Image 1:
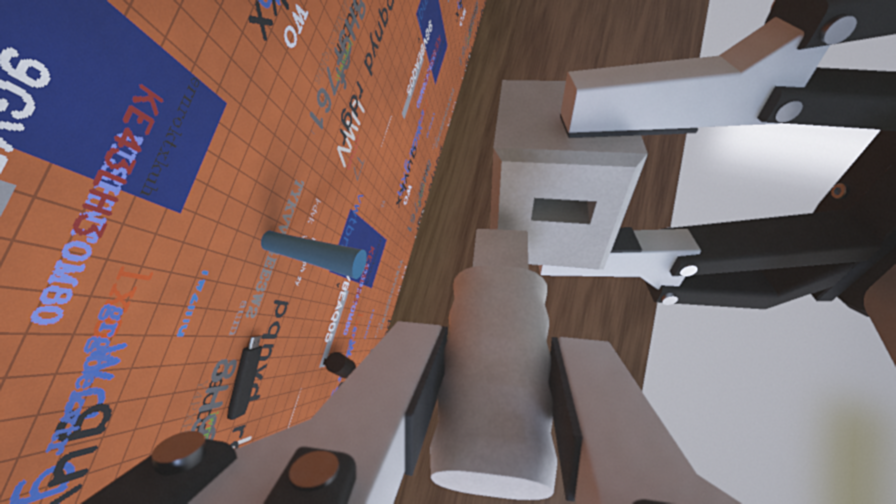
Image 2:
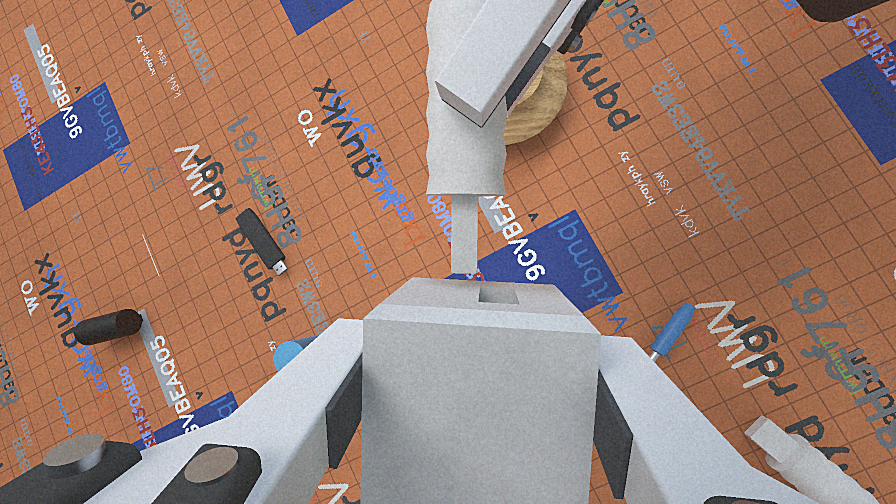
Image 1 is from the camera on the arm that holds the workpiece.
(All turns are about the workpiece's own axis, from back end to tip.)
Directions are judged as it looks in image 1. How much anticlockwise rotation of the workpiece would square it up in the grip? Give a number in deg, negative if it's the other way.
0.0
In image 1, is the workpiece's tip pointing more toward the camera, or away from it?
away
